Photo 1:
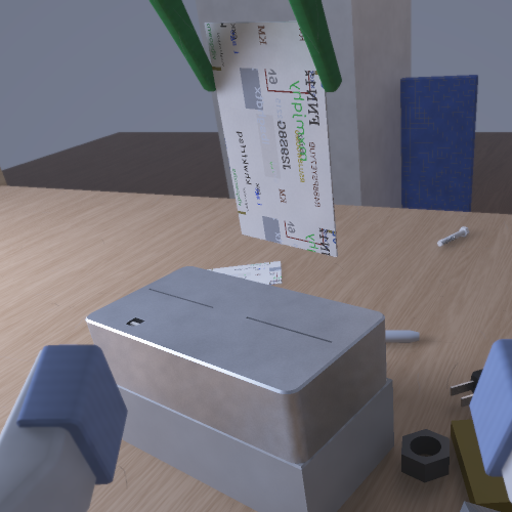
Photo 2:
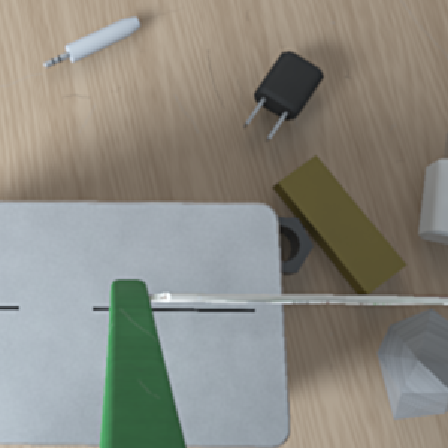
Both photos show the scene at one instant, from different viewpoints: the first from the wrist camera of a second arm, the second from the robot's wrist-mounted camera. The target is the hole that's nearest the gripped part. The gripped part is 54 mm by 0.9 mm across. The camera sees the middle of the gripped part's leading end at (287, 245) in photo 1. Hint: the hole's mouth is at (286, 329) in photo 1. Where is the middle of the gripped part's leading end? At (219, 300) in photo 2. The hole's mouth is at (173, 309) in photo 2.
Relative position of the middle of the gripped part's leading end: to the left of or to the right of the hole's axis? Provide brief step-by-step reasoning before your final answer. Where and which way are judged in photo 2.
Tip at (219, 300), hole at (173, 309)
Gap along the axis ≈ 44.5 mm
Pushed straight in, it lands at (193, 308)
Its miss has a component of 20.2 px to the right
Scale that way ≈ 3.01 px/mm
Offset = 20.2 / 3.01 = 6.7 mm
So: Right
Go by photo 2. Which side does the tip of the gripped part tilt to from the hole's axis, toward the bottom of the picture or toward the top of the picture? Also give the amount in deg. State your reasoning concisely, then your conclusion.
Tip at (219, 300)
50 mm back along its center line: (284, 300)
If it were straight, that would be at (271, 285)
The difference has a component of 14.9 px toward the bottom of the picture
At about 5.49 px/mm, that's 14.9 / 5.49 = 2.7 mm
Its tail end leans asin(2.7 / 50) = 3° that way, so its tip points toward the top of the picture
So: Up, 3°
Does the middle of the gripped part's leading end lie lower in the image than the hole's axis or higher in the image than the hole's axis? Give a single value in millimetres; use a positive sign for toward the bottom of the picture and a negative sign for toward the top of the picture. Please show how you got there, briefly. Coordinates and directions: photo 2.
Tip at (219, 300), hole at (173, 309)
Gap along the axis ≈ 44.5 mm
Pushed straight in, it lands at (193, 308)
Its miss has a component of 1.6 px toward the top of the picture
Scale that way ≈ 3.05 px/mm
Offset = 1.6 / 3.05 = 0.5 mm
So: -0.5
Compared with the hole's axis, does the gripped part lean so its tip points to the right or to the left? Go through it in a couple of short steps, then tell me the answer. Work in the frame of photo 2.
Tip at (219, 300)
50 mm back along its center line: (284, 300)
If it were straight, that would be at (271, 285)
The difference has a component of 11.6 px to the right
At about 5.44 px/mm, that's 11.6 / 5.44 = 2.1 mm
Its tail end leans asin(2.1 / 50) = 2° that way, so its tip points to the left
So: Left
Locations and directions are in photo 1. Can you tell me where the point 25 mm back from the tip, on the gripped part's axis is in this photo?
(280, 190)
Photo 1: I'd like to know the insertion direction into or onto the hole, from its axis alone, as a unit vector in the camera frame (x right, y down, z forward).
[0.09, 0.83, 0.55]
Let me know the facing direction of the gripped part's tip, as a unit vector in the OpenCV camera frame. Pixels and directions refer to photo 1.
[0.09, 0.79, 0.60]
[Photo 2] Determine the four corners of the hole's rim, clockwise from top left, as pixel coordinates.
(95, 306), (252, 308), (252, 312), (95, 310)
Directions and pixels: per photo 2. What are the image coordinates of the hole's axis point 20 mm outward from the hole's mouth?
(181, 306)
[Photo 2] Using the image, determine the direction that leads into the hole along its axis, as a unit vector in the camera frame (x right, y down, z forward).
[0.01, 0.22, 0.97]
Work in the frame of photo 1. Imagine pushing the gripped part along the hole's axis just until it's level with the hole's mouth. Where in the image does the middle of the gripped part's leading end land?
(298, 331)
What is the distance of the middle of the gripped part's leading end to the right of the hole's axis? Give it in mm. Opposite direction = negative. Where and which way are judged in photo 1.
5.4
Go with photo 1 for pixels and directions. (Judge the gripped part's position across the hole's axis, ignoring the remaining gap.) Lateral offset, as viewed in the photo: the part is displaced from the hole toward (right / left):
Right
